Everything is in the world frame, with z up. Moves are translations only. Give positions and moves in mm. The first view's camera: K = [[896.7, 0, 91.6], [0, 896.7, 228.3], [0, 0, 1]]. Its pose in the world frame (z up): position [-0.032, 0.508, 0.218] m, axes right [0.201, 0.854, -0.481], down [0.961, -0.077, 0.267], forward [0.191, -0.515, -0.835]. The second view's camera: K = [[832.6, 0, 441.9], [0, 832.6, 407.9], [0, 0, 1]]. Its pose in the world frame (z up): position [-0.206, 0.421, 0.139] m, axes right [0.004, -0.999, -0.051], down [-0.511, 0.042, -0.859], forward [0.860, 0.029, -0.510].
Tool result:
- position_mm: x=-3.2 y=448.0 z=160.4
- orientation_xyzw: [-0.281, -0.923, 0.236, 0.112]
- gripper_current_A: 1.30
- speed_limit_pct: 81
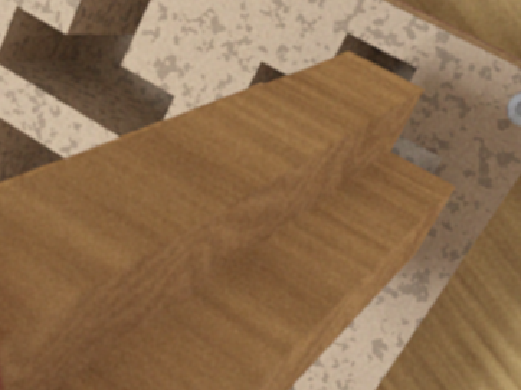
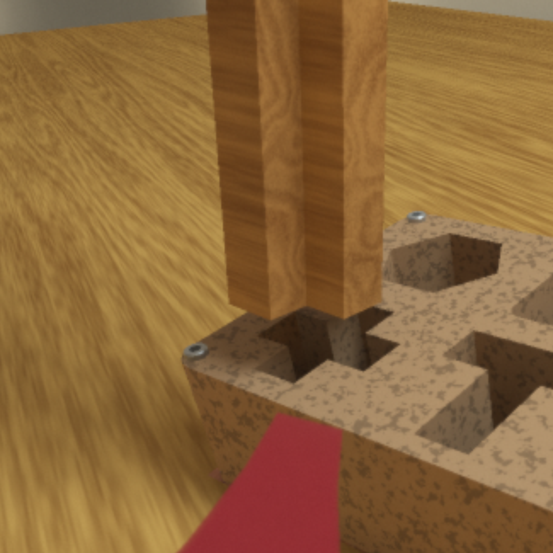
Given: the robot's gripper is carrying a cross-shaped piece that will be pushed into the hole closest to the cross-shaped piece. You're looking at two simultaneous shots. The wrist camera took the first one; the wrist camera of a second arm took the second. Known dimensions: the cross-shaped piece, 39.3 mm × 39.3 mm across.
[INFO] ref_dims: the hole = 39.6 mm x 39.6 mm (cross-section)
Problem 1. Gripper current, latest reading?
1.30 A
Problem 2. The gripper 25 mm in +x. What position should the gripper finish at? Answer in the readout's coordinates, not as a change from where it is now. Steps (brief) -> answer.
Now at x=-3.2 y=448.0 z=160.4
Move by x=25.0 y=0.0 z=0.0
x: -3.2 + 25.0 = 21.8
y: 448.0 + 0.0 = 448.0
z: 160.4 + 0.0 = 160.4
Answer: x=21.8 y=448.0 z=160.4
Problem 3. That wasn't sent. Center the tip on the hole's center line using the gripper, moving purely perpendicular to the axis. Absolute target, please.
x=-7.0 y=444.5 z=160.3
